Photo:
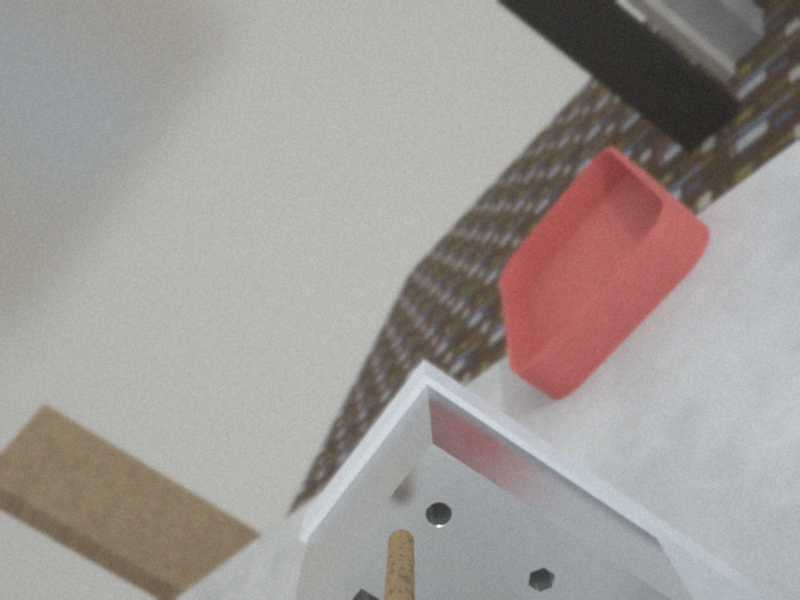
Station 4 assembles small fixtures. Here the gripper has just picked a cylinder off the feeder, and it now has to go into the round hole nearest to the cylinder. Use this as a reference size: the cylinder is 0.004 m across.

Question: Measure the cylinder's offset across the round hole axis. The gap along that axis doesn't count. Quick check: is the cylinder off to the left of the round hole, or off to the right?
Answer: It's off to the left.
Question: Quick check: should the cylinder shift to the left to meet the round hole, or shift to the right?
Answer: It should shift to the right.
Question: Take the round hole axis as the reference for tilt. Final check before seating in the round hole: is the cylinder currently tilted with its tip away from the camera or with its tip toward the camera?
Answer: It is tilted with its tip 9° away from the camera.
